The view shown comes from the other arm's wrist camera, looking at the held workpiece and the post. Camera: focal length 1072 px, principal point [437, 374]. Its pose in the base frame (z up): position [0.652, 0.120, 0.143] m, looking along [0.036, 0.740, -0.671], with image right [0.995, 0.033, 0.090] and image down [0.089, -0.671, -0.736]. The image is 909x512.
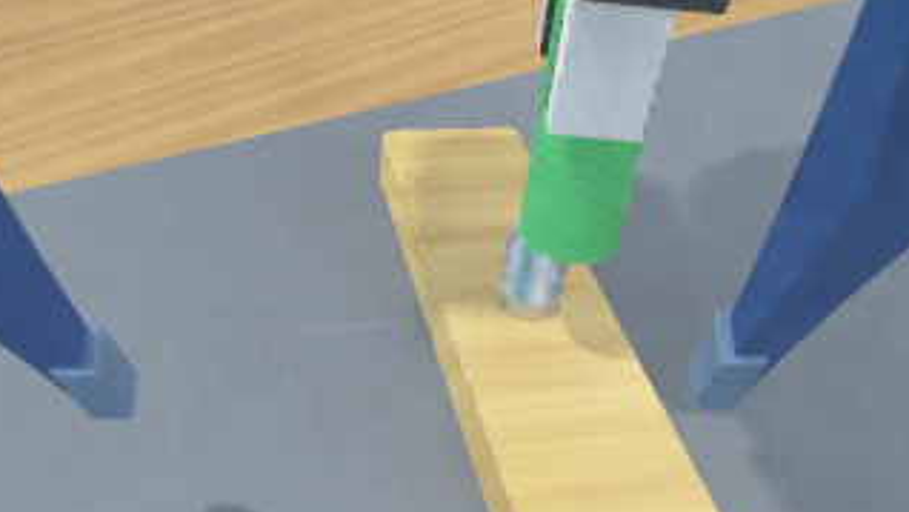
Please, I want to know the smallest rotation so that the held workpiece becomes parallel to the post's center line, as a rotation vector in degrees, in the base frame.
[1, 0, 0]
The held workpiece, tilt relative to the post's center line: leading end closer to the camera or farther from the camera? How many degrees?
0 degrees
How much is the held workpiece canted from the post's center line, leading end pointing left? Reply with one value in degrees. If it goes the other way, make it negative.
0
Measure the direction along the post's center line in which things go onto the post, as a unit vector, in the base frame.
[0.00, 0.00, -1.00]
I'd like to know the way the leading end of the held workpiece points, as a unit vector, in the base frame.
[0.00, -0.01, -1.00]
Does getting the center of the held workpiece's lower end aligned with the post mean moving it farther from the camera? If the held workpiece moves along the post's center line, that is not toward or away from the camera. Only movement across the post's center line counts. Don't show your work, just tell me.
yes
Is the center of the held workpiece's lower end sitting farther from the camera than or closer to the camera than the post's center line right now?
closer
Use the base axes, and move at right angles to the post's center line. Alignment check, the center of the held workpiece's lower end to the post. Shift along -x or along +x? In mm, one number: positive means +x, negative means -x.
-3.3
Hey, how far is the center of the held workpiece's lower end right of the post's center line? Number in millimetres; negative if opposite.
4.9
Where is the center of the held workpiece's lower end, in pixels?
[568, 235]
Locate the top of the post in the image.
[542, 227]
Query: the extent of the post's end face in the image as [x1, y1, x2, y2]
[515, 212, 568, 243]
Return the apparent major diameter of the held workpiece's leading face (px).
101 px
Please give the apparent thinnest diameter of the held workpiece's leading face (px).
56 px
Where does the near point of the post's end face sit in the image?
[538, 242]
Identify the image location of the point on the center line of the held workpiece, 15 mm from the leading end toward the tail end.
[583, 161]
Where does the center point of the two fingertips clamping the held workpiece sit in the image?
[585, 86]
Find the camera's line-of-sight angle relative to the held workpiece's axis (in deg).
57 degrees
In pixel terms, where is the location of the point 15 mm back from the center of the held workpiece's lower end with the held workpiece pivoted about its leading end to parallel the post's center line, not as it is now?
[583, 161]
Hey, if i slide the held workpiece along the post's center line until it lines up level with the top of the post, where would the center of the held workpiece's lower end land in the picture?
[562, 262]
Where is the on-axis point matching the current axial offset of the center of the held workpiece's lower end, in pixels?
[547, 200]
